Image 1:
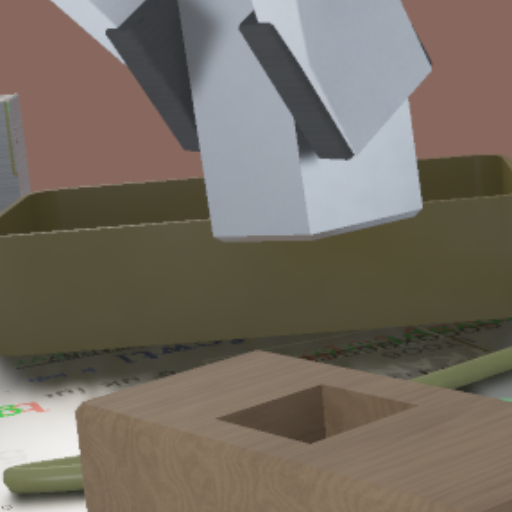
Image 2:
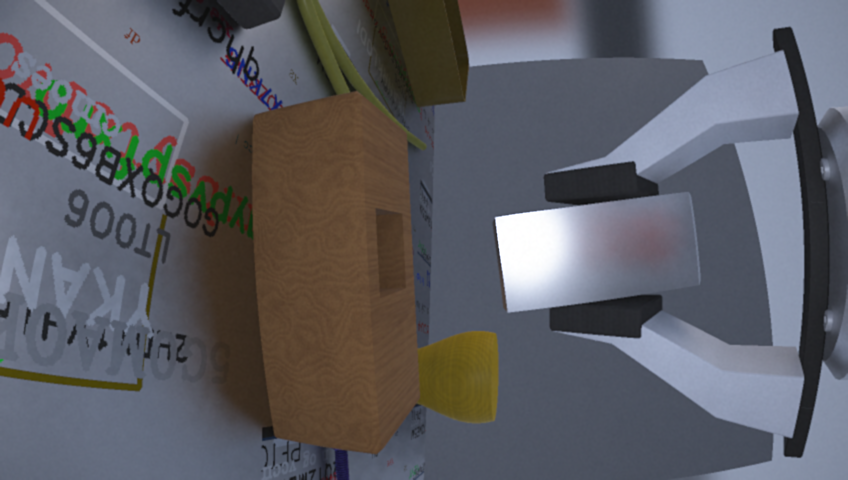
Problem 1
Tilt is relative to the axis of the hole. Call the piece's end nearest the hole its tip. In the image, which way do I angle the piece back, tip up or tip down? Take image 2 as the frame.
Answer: Tip up
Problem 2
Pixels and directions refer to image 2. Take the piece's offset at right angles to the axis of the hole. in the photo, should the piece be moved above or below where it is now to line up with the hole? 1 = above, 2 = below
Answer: 1
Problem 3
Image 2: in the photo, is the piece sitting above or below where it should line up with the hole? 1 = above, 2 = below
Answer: 2
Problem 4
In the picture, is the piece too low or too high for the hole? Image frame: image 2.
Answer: It's too low in the picture.
